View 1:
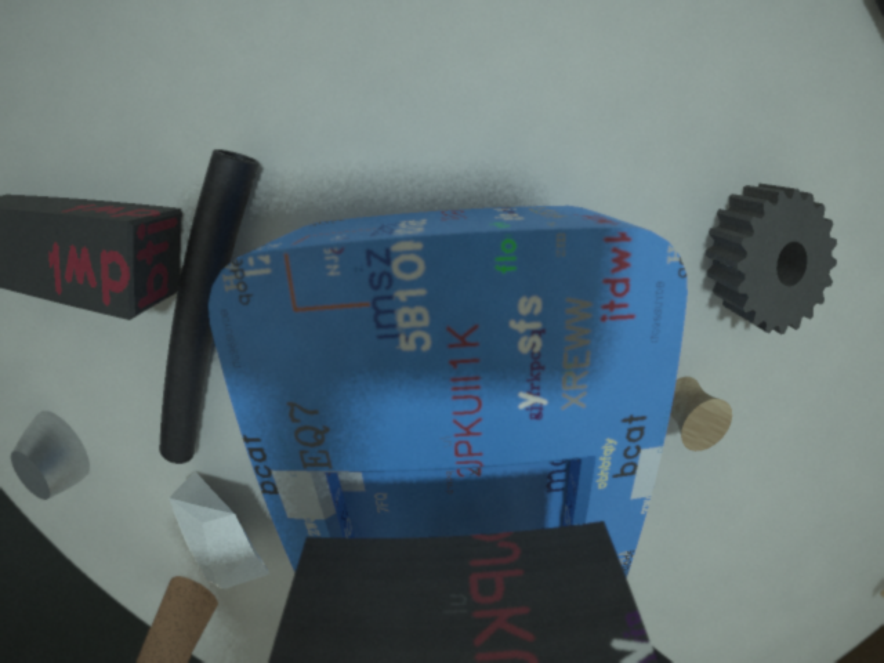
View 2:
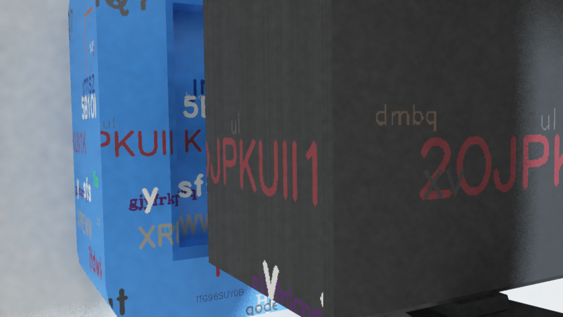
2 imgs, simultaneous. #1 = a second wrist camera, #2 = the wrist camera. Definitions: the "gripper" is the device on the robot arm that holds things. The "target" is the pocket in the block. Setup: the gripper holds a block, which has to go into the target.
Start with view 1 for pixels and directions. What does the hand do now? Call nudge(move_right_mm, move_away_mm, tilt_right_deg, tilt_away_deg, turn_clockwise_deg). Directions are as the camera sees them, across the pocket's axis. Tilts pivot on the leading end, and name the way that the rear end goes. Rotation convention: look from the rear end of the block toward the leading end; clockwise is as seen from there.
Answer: nudge(0.0, -0.2, 0, 0, 0)
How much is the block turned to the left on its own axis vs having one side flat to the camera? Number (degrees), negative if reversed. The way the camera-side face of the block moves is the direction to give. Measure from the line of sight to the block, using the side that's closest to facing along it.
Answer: +1
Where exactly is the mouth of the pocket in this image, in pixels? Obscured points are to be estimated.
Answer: (459, 560)
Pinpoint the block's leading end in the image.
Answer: (460, 612)
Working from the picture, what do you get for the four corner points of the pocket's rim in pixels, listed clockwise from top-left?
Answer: (322, 479), (584, 465), (559, 609), (367, 619)
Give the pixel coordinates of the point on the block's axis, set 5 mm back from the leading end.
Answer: (461, 633)
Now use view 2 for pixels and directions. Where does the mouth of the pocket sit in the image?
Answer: (288, 124)
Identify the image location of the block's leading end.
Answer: (320, 124)
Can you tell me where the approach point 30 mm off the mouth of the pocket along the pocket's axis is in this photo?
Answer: (376, 122)
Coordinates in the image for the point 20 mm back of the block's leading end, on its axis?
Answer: (387, 123)
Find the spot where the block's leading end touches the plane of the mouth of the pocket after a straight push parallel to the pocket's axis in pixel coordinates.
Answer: (287, 124)
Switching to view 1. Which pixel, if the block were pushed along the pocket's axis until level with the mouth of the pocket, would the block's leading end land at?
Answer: (459, 561)
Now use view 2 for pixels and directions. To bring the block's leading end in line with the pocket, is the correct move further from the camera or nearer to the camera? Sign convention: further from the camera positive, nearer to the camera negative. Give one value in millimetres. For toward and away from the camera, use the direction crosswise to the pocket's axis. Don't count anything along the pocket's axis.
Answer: 0
